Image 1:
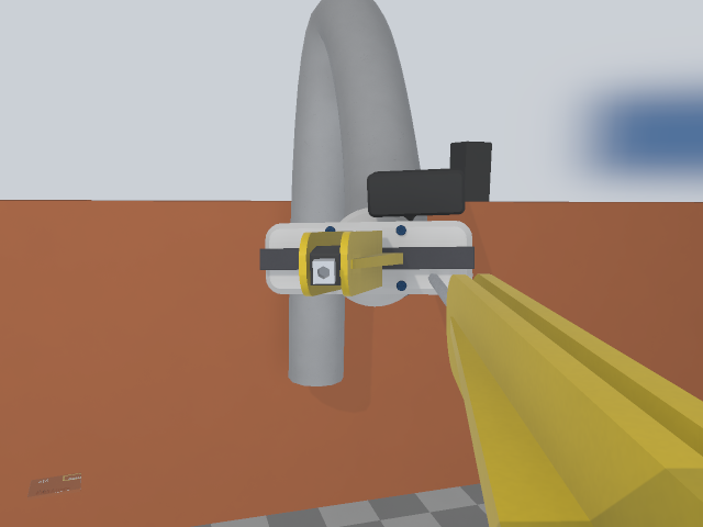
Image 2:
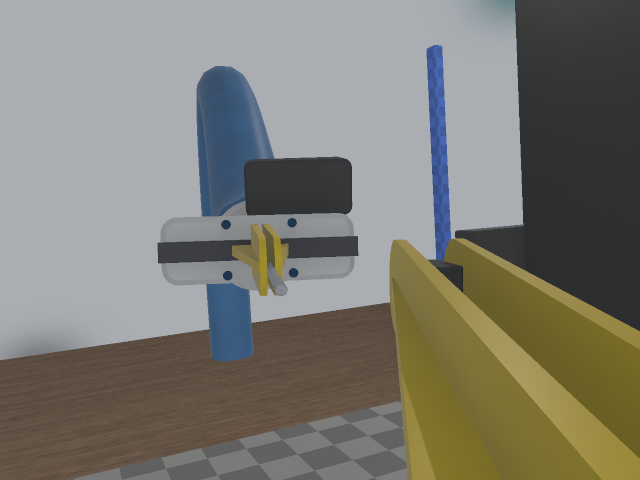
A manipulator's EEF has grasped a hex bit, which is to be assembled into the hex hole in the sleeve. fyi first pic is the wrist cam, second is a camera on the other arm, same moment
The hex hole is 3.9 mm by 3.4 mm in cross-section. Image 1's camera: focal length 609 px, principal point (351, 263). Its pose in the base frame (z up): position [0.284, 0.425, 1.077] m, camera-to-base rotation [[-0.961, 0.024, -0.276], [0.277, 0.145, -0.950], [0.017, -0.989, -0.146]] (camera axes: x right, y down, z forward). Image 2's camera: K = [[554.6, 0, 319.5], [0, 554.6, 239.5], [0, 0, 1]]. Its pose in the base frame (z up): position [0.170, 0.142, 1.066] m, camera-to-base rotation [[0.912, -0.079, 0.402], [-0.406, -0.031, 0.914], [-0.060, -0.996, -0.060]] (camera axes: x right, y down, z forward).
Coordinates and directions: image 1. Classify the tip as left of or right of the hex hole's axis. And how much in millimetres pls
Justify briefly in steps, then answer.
Tip at (433, 278), hex hole at (323, 272)
Gap along the axis ≈ 0.4 mm
Pushed straight in, it lands at (433, 277)
Its miss has a component of 109.6 px right
Scale that way ≈ 3.47 px/mm
Offset = 109.6 / 3.47 = 31.6 mm
Answer: right, 31.6 mm
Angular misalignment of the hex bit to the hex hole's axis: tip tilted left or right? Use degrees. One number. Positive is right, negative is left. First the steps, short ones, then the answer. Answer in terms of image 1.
Tip at (433, 278)
20 mm back along its center line: (443, 292)
If it were straight, that would be at (439, 292)
The difference has a component of 4.5 px right
At about 3.96 px/mm, that's 4.5 / 3.96 = 1.1 mm
Its rear end leans asin(1.1 / 20) = 3° that way, so its tip points left
Answer: -3
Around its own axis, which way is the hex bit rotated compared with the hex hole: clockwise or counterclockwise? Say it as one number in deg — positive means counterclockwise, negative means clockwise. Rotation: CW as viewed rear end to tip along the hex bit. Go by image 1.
20
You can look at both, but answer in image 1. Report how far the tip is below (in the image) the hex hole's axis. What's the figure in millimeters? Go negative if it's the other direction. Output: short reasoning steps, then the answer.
Tip at (433, 278), hex hole at (323, 272)
Gap along the axis ≈ 0.4 mm
Pushed straight in, it lands at (433, 277)
Its miss has a component of 4.2 px down in the image
Scale that way ≈ 3.41 px/mm
Offset = 4.2 / 3.41 = 1.2 mm
Answer: 1.2
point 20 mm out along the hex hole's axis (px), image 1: (315, 286)
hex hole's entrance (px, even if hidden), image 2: (412, 278)
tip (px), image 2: (281, 290)
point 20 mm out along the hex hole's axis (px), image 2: (394, 270)
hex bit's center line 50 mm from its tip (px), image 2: (270, 270)
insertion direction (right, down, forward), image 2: [0.08, 0.04, -1.00]
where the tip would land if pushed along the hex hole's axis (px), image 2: (281, 290)
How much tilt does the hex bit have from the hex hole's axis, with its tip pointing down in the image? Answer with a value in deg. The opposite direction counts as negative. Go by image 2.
0
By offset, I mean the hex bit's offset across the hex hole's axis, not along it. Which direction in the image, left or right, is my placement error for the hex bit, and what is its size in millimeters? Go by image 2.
Left, 31.5 mm
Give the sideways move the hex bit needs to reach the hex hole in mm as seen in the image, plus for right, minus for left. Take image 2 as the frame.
+31.5 mm
